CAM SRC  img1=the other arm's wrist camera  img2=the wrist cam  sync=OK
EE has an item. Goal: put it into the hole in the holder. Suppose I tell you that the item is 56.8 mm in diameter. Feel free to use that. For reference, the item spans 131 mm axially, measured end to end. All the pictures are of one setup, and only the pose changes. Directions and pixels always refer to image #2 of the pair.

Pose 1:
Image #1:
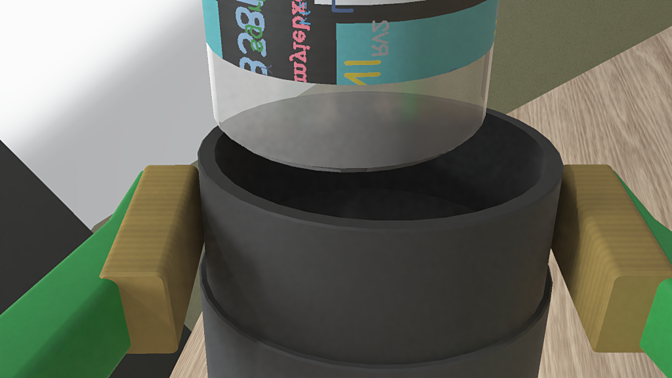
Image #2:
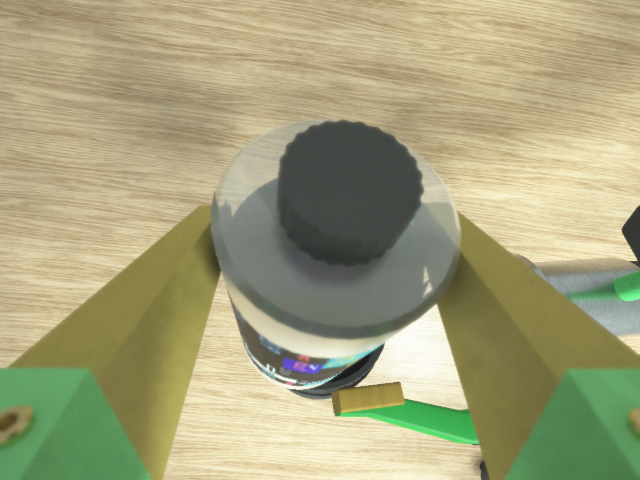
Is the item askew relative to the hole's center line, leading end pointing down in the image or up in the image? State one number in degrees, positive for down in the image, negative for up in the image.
0
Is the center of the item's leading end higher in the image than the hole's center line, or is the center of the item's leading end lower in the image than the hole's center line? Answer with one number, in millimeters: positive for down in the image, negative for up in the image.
7
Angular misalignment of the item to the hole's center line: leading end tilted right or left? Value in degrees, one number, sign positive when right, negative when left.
-6
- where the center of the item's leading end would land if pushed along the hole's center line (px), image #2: (299, 331)
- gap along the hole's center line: 3 mm

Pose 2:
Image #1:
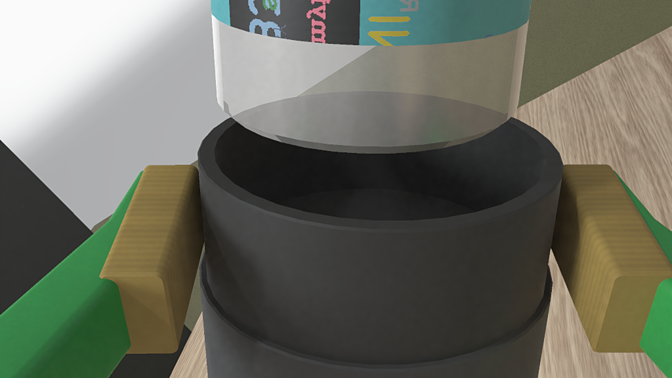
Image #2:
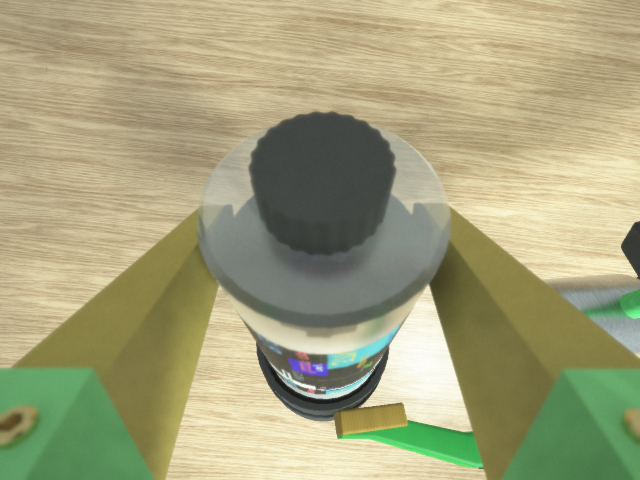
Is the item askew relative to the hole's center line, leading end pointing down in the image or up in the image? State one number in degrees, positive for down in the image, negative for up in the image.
0
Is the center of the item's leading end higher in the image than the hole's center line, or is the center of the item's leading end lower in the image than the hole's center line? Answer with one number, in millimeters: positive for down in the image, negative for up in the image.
3
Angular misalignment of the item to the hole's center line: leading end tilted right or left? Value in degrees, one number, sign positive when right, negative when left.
0
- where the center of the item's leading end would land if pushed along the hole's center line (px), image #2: (323, 342)
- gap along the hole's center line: 9 mm
